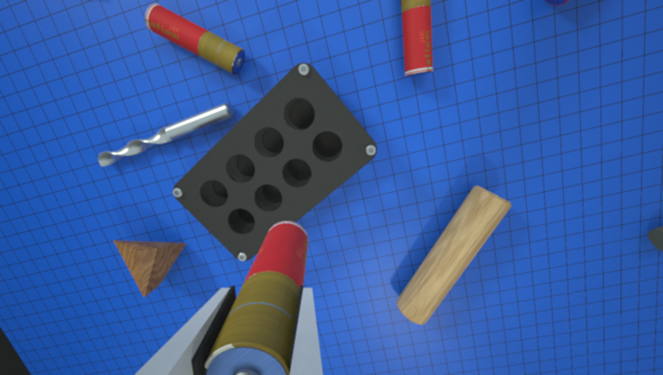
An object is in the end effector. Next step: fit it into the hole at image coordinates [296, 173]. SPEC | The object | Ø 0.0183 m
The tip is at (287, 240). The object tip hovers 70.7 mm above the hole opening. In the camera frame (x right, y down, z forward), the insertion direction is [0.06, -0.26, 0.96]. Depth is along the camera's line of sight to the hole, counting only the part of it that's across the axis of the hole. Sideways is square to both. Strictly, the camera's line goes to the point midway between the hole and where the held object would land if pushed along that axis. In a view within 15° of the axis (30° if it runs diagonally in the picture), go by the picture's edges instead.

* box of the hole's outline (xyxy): [282, 158, 311, 187]
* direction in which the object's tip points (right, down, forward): [0.00, -0.26, 0.97]
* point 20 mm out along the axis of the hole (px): (291, 180)
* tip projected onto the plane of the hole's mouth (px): (307, 194)
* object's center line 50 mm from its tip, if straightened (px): (250, 325)
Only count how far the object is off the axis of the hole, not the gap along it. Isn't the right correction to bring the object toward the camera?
Yes
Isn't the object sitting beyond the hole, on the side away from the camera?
Yes
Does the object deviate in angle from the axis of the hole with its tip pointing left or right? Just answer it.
left
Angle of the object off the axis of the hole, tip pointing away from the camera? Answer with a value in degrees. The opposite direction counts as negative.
2
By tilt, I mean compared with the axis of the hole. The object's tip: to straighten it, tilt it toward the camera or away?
Toward, by 2°.
